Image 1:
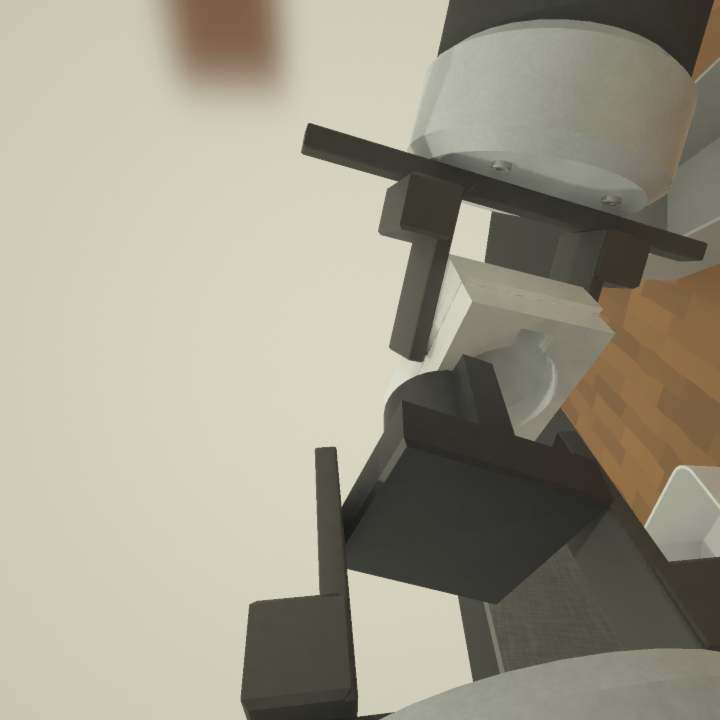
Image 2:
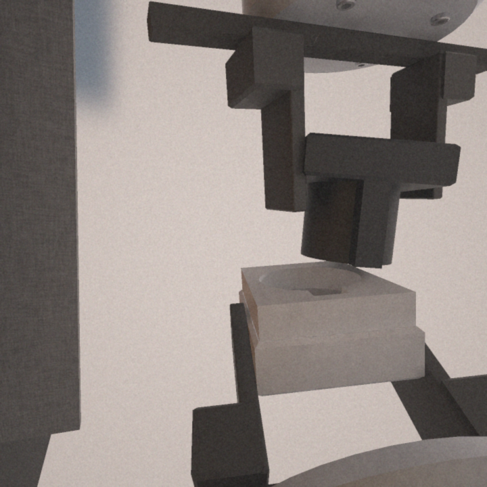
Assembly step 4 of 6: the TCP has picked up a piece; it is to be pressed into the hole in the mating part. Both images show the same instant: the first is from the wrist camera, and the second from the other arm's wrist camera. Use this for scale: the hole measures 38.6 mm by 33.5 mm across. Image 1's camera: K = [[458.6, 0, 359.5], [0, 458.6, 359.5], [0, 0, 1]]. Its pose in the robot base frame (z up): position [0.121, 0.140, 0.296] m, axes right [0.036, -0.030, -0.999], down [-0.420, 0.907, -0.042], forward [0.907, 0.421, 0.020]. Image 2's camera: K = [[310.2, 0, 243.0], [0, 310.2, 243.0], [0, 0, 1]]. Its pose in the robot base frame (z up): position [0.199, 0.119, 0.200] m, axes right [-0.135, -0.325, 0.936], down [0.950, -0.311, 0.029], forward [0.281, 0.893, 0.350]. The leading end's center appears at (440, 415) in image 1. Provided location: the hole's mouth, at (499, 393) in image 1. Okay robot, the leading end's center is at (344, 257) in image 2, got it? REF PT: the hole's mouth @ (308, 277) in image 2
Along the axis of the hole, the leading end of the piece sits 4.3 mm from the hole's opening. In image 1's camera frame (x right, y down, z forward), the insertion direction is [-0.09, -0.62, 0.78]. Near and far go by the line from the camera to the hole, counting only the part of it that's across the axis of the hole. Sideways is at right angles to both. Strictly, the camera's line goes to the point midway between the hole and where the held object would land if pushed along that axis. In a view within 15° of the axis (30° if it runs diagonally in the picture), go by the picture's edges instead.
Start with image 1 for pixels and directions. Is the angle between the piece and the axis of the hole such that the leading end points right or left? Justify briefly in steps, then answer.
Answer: Leading end at (440, 415)
30 mm back along its center line: (454, 506)
If it were straight, that would be at (470, 509)
The difference has a component of 13.7 px left
At about 4.43 px/mm, that's 13.7 / 4.43 = 3.1 mm
Its rear end leans asin(3.1 / 30) = 6° that way, so its leading end points right
So: Right
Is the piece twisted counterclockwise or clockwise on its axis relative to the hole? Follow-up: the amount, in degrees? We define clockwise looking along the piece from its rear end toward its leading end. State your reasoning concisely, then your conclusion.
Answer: Across its leading end, its midline runs from (388, 399) to (491, 431)
Matched to the hole, that would run from (387, 401) to (492, 428)
So it's rolled about 4° clockwise
So: 4° clockwise
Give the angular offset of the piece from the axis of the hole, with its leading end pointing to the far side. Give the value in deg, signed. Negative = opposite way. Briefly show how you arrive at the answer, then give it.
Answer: If it were straight, the piece would be seen about 47° from end-on
It's seen about 43° from end-on
Its rear end leans 47 - 43 = 4° to the near side, so its leading end points to the far side
So: 4
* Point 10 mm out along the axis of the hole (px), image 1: (511, 418)
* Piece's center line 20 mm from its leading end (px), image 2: (350, 202)
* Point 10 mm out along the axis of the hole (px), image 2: (307, 248)
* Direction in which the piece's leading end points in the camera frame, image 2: [-0.07, 0.99, 0.10]
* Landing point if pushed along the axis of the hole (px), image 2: (344, 269)
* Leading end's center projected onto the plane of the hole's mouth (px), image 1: (437, 404)
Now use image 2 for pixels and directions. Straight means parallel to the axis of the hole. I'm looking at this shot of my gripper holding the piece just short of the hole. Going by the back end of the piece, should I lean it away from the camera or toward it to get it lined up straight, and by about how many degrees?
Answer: Toward the camera, 3°
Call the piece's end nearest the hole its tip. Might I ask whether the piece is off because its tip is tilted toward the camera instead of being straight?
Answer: Yes
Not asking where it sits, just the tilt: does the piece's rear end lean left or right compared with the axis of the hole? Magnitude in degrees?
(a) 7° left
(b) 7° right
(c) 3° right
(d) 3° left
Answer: b
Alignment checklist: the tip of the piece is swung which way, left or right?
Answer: left
